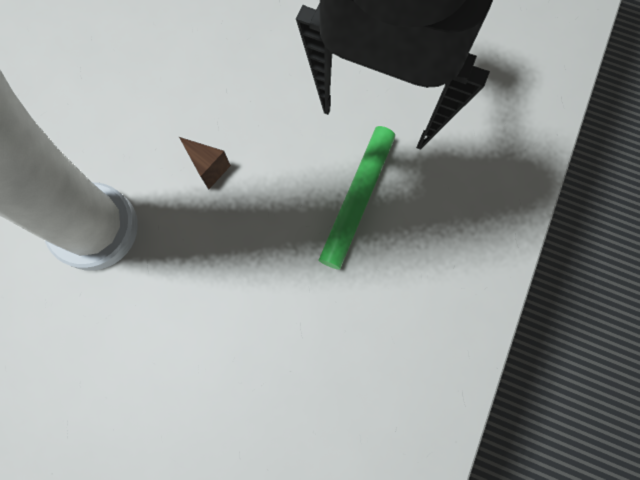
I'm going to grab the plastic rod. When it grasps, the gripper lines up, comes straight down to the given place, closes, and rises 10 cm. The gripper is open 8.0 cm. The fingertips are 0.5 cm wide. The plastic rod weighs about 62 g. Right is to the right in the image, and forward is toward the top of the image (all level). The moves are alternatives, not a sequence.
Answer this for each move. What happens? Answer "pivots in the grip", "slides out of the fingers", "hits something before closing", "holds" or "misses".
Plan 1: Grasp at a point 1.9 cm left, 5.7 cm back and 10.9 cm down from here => holds
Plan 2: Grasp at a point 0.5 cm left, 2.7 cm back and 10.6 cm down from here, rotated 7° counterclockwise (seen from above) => holds
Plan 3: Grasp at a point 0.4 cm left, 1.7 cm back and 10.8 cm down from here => holds
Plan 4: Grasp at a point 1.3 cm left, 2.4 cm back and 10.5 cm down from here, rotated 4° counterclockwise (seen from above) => holds
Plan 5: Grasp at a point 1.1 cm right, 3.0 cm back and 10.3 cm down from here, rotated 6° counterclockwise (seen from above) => holds
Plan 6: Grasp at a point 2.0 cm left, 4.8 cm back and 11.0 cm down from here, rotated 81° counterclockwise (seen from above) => hits something before closing
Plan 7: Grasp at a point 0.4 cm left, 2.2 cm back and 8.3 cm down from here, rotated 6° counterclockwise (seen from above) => misses
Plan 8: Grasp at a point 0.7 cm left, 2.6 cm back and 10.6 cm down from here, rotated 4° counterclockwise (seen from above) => holds
